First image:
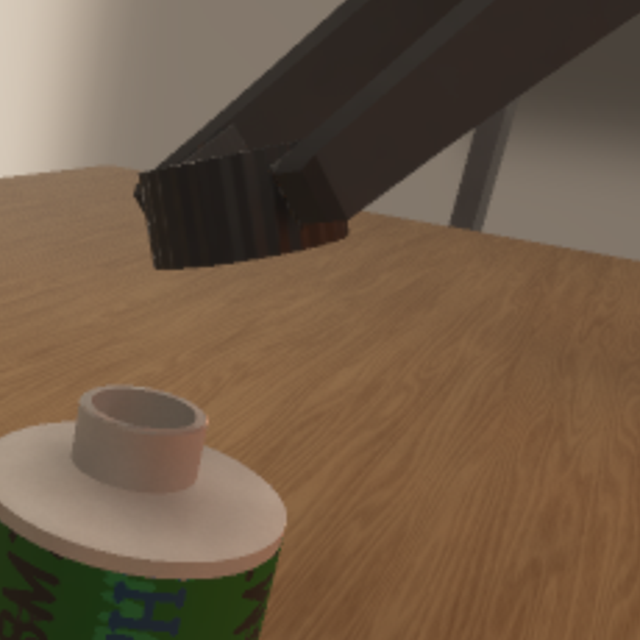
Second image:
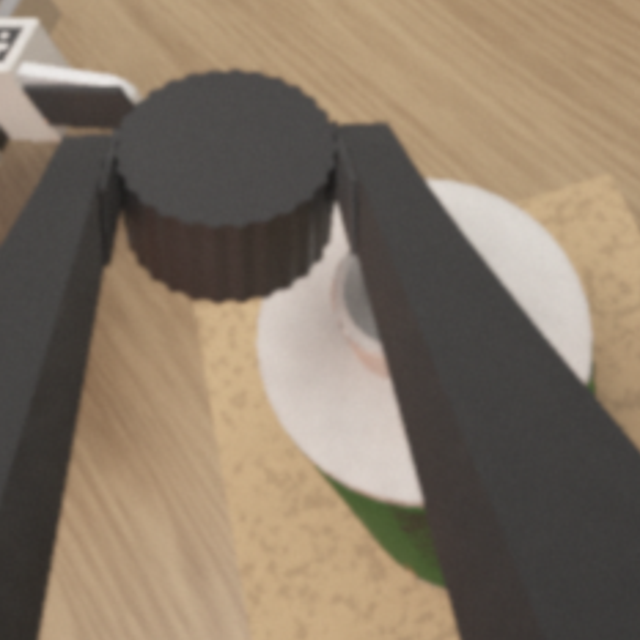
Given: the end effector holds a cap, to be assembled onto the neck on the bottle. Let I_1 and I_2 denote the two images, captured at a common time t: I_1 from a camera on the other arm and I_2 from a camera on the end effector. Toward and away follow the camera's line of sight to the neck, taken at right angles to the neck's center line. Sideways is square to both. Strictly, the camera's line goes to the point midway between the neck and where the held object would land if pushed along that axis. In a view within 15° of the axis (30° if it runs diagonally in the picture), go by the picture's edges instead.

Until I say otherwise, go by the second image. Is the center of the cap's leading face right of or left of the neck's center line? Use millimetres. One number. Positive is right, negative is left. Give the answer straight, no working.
-17.2
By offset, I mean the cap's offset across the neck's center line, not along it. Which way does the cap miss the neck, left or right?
left
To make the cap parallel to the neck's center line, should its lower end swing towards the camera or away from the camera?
away
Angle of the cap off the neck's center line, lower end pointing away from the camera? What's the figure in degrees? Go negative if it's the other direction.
-7
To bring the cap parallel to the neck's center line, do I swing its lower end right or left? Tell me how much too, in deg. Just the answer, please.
19° right
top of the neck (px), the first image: [143, 407]
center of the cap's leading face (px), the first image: [248, 250]
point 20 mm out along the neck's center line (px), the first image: [163, 296]
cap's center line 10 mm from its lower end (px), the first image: [238, 183]
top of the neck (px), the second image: [401, 288]
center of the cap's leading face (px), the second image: [228, 217]
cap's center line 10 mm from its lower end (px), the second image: [226, 165]
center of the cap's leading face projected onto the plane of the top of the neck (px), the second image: [288, 312]
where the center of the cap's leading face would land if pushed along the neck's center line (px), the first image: [207, 450]
